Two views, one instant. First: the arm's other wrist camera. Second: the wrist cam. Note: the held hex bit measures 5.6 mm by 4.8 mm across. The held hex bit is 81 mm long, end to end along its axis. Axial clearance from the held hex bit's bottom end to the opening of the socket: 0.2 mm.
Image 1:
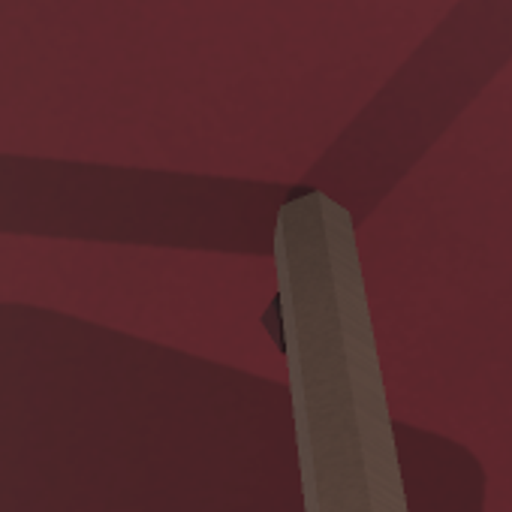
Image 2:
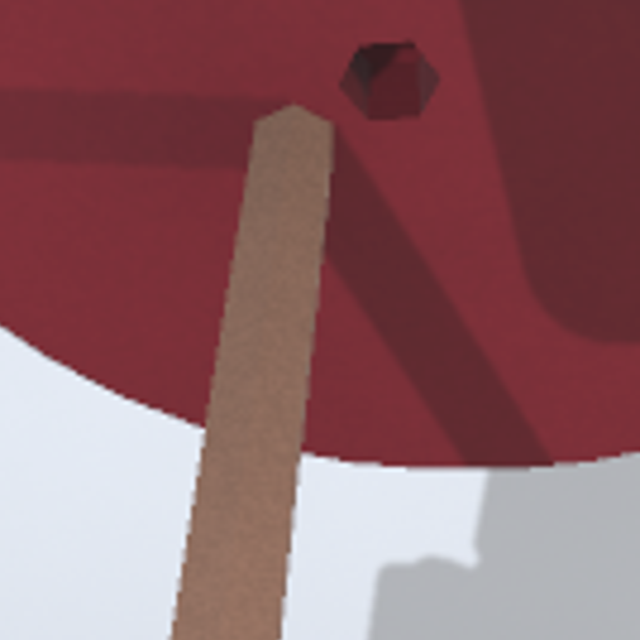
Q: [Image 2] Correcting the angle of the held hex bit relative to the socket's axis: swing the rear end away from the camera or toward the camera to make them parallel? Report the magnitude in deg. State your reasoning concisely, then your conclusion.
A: Tip at [294, 138]
30 mm back along its center line: [249, 469]
If it were straight, that would be at [266, 475]
The difference has a component of 4.8 px toward the camera
At about 13.95 px/mm, that's 4.8 / 13.95 = 0.3 mm
Its rear end leans asin(0.3 / 30) = 1° that way, so its tip points away from the camera
Answer: Away, 1 degree

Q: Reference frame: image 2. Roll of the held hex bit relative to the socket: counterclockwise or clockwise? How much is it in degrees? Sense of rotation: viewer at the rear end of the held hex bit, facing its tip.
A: Counterclockwise, 22 degrees

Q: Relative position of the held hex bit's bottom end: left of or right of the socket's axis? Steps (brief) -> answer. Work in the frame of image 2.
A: Tip at [294, 138], socket at [389, 81]
Gap along the axis ≈ 0.2 mm
Pushed straight in, it lands at [295, 136]
Its miss has a component of 92.0 px left
Scale that way ≈ 15.9 px/mm
Offset = 92.0 / 15.9 = 5.8 mm
Answer: Left

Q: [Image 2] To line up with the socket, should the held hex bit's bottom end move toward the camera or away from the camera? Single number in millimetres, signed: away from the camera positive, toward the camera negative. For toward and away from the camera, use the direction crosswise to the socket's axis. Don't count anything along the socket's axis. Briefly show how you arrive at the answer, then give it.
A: Image 2: tip at [294, 138], socket at [389, 81]
Image 1: tip at [311, 225], socket at [306, 317]
Let g be the gap along the axis, d the offset away from image 2's camera, and s the offset to the right in image 2
s ≈ -5.8 mm
In image 2 it looks 3.6 mm out along the axis: 0.54 g + 0.84 d + 0.04 s = 3.6
In image 1 it looks -6.0 mm out along the axis: 0.55 g - 0.59 d + 0.59 s = -6.0
Solving: g = 0.1 mm, d = 4.5 mm
Answer: -4.5

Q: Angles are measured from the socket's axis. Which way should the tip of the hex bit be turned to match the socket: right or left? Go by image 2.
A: Left

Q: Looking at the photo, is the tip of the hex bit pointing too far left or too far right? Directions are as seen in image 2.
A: It's pointing too far right.
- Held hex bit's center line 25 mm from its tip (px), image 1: [346, 451]
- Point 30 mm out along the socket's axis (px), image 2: [385, 414]
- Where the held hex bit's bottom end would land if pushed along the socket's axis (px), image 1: [310, 223]
